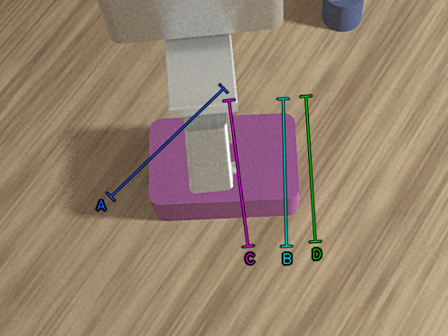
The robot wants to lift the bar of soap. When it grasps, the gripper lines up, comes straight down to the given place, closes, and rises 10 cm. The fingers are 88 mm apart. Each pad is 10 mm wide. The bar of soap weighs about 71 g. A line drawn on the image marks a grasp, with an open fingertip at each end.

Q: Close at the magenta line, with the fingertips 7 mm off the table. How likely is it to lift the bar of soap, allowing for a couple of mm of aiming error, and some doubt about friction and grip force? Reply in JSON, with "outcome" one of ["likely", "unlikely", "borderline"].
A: {"outcome": "likely"}
